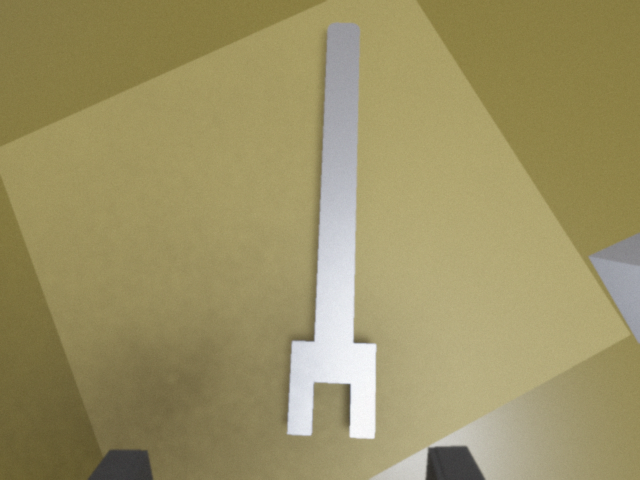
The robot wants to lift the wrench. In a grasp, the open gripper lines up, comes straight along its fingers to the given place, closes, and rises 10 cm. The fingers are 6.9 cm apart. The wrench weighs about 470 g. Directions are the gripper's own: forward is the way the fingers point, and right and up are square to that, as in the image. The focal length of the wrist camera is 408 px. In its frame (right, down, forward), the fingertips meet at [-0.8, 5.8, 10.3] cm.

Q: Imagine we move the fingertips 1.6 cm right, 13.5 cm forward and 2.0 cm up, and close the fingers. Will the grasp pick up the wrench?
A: Yes.

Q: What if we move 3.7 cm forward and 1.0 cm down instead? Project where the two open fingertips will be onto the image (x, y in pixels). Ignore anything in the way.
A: [199, 400] and [397, 398]

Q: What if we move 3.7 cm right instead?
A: [296, 470] and [571, 467]

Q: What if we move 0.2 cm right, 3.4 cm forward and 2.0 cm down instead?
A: [204, 433] and [403, 431]

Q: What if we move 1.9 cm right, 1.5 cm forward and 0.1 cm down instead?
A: [239, 429] and [479, 426]

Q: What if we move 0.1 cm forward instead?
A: [154, 467] and [424, 464]

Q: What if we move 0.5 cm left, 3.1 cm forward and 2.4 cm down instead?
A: [182, 449] and [383, 446]

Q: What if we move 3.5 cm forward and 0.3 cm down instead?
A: [194, 390] and [399, 387]
